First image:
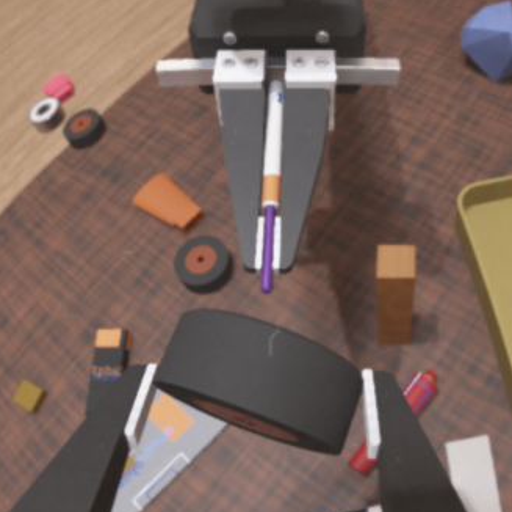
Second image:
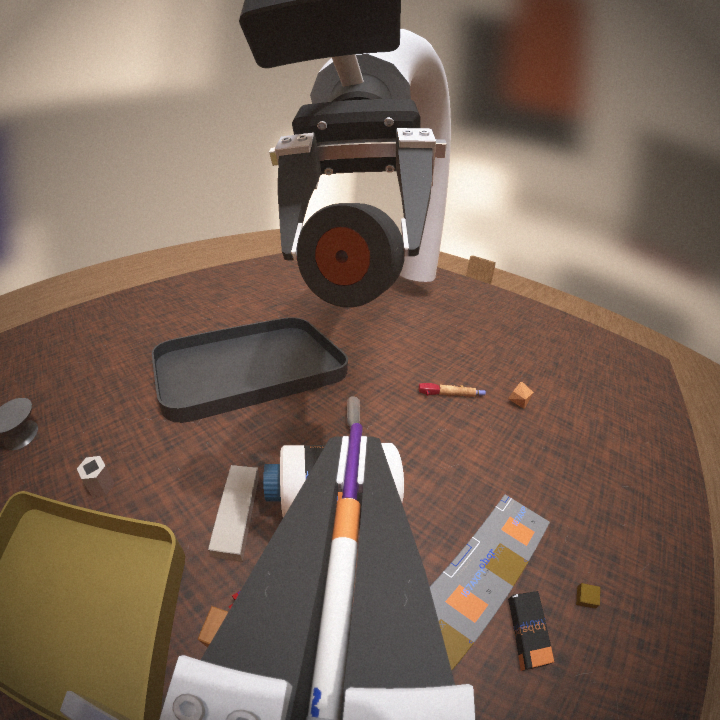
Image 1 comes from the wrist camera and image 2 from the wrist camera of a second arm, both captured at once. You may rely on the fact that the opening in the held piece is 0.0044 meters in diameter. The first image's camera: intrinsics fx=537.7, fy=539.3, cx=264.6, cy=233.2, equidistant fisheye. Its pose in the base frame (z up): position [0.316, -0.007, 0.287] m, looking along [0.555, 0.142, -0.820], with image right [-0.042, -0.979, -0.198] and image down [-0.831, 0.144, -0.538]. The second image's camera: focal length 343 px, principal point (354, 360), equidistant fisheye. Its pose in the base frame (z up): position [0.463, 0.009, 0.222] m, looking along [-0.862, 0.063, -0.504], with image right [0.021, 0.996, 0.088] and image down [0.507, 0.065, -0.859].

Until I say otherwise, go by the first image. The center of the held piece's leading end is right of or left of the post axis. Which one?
right
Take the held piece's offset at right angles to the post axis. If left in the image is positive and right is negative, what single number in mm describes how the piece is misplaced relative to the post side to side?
-2 mm
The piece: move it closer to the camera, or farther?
Farther
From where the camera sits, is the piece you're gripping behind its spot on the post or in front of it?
In front
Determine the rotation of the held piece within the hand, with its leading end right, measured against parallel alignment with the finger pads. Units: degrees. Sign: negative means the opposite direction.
18
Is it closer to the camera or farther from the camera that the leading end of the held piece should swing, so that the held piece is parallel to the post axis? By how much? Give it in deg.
5° farther
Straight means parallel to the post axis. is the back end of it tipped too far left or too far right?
left
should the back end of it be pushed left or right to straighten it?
right
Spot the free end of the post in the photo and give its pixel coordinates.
(266, 292)
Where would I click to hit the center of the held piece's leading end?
(272, 351)
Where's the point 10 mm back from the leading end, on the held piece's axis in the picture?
(252, 401)
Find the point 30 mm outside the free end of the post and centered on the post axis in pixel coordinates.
(261, 395)
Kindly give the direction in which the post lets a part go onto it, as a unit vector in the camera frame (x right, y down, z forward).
[0.05, -0.85, 0.53]
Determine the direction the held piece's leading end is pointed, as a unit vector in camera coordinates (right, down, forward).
[0.35, -0.84, 0.42]
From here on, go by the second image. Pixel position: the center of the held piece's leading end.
(341, 256)
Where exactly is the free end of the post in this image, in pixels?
(356, 426)
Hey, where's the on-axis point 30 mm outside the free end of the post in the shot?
(362, 374)
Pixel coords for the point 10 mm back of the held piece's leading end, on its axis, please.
(353, 252)
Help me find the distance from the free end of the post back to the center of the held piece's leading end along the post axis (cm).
3.3
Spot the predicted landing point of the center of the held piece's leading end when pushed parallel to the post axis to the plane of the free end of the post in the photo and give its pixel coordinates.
(327, 284)
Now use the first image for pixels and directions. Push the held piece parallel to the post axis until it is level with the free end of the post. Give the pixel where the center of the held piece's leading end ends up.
(278, 203)
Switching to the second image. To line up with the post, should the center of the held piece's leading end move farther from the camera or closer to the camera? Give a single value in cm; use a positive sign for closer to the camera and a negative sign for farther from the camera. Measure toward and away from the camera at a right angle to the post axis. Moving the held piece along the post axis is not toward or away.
-4.1
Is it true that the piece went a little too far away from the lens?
No
